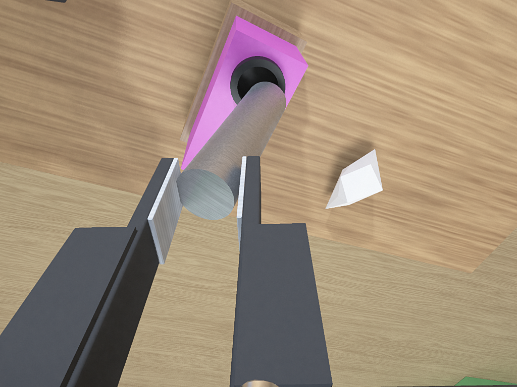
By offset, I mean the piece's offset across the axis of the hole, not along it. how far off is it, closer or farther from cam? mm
farther, 5.9 mm
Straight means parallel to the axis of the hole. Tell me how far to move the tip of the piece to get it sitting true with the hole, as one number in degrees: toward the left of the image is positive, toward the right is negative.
18°
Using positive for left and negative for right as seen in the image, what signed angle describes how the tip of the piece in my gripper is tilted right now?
-18°
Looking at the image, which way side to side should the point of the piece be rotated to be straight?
Left
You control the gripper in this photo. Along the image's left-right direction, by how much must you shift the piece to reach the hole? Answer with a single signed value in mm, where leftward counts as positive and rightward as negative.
+3.0 mm
